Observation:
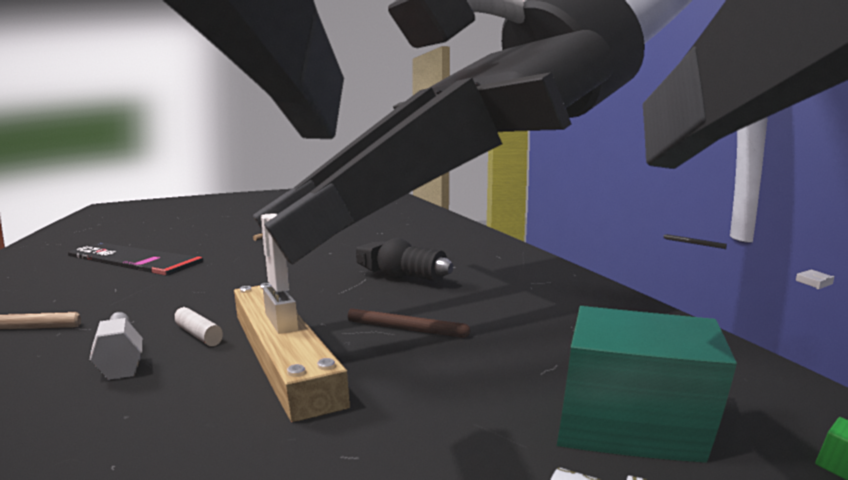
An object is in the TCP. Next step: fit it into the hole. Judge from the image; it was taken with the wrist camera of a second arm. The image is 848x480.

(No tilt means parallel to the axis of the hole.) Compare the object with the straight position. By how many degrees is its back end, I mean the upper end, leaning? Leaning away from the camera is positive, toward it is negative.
+5.2°
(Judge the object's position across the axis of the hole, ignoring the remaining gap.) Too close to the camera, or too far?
Too far.
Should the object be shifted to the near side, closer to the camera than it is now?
Yes
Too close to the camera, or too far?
Too far.
